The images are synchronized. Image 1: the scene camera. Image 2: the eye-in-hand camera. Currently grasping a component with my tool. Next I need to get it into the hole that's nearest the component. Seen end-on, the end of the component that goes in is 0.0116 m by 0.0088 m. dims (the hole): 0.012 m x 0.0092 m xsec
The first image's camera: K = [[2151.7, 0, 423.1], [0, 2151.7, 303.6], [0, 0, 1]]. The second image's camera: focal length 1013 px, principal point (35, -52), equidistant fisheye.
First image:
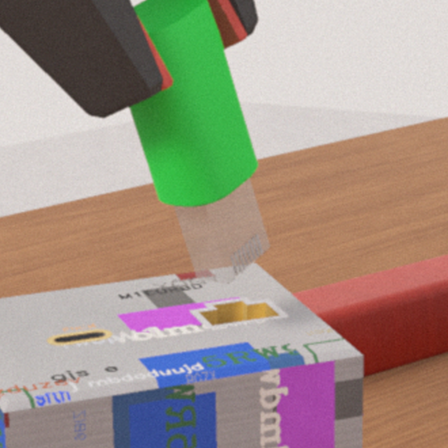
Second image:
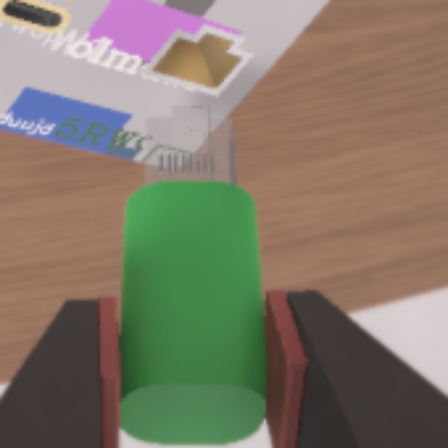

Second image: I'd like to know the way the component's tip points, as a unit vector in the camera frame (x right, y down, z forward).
[0.10, -0.54, 0.84]

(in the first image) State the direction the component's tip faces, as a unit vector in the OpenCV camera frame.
[0.23, 0.85, 0.47]

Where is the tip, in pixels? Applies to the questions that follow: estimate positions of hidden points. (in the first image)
(234, 264)

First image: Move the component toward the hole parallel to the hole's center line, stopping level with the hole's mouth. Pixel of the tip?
(235, 324)

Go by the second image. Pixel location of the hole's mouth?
(197, 64)

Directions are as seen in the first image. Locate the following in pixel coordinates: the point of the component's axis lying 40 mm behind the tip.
(164, 40)

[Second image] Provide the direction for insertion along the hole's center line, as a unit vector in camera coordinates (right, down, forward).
[-0.16, -0.63, 0.76]

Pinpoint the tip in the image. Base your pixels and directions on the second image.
(188, 134)

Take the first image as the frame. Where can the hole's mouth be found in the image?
(239, 314)

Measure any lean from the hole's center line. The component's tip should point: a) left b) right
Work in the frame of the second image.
a

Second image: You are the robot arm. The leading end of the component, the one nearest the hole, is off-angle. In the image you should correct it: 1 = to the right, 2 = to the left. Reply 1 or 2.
2

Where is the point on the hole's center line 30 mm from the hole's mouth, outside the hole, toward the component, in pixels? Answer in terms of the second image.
(262, 234)

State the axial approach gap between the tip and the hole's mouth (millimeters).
10.4 mm

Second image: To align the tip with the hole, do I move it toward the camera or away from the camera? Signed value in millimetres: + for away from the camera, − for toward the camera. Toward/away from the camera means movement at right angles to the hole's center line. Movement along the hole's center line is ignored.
-1.2

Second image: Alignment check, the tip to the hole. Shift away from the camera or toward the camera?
Toward

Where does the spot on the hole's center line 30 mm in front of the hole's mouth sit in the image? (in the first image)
(236, 139)

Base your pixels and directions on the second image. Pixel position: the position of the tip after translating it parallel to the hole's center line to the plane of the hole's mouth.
(169, 80)

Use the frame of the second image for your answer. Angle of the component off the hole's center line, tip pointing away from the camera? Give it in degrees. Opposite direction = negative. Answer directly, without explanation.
11

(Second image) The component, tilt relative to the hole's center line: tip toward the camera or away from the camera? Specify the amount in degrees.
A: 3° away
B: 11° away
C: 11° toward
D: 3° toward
B

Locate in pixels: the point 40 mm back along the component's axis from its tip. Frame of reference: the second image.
(191, 381)

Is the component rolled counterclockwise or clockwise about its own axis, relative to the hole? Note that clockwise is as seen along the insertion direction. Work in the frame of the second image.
Counterclockwise

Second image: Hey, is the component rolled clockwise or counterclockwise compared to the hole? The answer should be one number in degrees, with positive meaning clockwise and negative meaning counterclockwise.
-32

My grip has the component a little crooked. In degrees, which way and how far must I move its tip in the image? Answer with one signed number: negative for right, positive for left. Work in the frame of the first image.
15°

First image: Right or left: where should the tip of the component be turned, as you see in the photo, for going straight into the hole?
left
